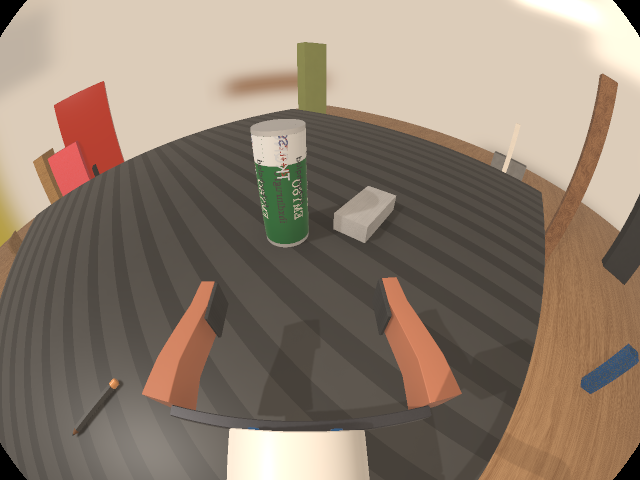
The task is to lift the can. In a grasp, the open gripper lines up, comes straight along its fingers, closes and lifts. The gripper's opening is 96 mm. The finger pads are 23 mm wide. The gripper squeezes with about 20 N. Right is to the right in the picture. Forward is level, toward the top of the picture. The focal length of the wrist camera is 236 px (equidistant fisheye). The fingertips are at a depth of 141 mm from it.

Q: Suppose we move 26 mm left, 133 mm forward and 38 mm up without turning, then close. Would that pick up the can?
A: Yes

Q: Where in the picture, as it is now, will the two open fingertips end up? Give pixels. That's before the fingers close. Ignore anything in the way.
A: (232, 158) and (328, 153)

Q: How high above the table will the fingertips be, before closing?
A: 105 mm

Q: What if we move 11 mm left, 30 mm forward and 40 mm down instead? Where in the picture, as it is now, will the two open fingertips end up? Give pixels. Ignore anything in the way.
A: (234, 292) and (348, 290)

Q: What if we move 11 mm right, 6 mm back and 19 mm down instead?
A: (245, 317) and (387, 312)
